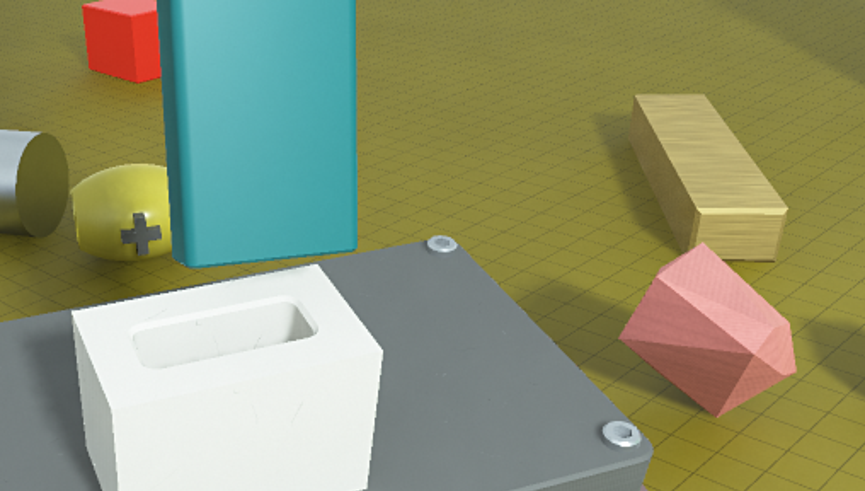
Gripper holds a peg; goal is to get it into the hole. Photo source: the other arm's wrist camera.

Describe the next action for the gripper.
Swing the peg's tail end 3.2° to the right and 22.2° toward the viewer, pivoting on its leading end. Shift the peg 6.2 mm to the left and 2.0 mm toward the viewer. Then push it straight in.
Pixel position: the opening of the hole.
(223, 330)
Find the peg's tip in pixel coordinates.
(265, 255)
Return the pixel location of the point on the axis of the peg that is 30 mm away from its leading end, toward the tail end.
(257, 42)
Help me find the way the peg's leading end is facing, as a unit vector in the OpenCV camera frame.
[0.05, 0.95, 0.31]
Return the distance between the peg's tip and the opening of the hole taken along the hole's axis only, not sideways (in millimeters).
12.4 mm
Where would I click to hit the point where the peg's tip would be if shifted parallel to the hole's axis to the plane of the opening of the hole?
(263, 323)
